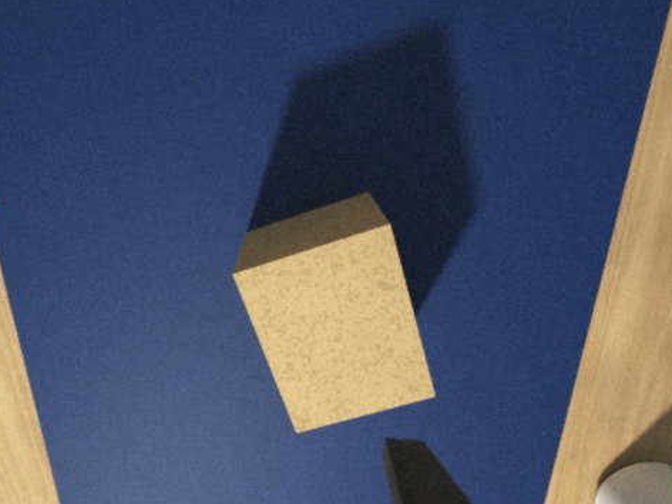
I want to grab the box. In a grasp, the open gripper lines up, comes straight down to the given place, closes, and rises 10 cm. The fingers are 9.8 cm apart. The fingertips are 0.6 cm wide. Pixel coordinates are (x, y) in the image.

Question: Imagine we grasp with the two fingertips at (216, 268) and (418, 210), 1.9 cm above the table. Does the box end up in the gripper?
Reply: Yes.
